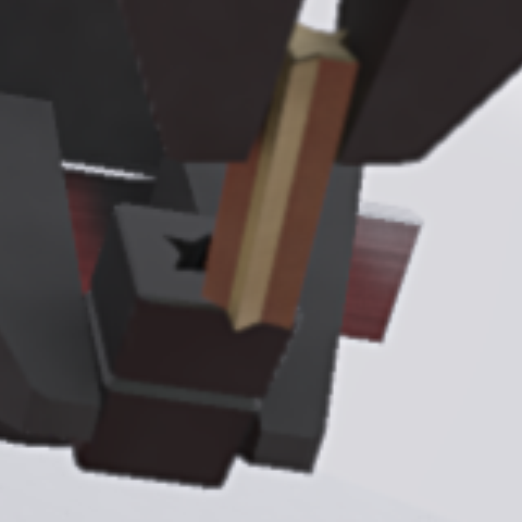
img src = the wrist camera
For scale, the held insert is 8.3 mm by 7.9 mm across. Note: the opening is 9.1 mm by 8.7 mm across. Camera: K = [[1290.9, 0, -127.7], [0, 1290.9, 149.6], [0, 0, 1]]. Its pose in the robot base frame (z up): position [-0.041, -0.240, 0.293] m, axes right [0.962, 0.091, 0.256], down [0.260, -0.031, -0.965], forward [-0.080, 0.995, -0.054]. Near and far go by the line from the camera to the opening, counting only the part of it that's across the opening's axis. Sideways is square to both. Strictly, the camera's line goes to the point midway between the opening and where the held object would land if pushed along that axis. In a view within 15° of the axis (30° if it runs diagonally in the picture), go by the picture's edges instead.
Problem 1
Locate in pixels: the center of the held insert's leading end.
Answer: (249, 306)
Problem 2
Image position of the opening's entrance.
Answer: (206, 257)
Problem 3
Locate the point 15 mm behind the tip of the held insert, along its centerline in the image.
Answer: (280, 167)
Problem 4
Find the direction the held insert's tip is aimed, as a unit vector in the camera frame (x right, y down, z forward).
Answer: [-0.02, 0.84, 0.54]
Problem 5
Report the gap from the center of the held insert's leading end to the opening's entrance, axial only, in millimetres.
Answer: 1.6
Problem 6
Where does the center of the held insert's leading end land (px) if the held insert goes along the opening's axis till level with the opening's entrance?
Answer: (243, 319)
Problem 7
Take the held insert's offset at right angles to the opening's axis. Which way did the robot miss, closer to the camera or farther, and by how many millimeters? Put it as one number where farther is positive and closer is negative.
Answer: -7.3 mm
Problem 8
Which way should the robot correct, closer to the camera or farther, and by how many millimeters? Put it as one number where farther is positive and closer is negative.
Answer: +7.3 mm
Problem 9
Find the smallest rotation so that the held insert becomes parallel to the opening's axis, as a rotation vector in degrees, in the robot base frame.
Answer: [-2, 8, 4]
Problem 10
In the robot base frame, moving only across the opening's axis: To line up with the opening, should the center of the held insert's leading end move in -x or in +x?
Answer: -x
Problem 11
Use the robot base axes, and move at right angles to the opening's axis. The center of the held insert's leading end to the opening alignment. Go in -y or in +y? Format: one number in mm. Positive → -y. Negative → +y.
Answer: -7.3
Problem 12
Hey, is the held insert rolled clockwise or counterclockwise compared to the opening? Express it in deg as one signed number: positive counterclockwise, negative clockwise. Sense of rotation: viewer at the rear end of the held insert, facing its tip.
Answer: 23
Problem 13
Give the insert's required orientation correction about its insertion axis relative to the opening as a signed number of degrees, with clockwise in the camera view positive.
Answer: 23°
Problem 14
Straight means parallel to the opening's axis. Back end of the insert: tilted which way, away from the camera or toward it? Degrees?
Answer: Toward the camera, 4°
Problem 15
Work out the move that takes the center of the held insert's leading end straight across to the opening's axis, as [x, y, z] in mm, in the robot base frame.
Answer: [-3.4, 7.3, 4.0]
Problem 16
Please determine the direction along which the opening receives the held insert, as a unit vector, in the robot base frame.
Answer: [0.00, 0.48, -0.88]
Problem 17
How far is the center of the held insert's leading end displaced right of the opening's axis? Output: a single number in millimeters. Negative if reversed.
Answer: 5.3
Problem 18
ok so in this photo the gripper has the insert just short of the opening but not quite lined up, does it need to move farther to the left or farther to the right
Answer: farther to the left
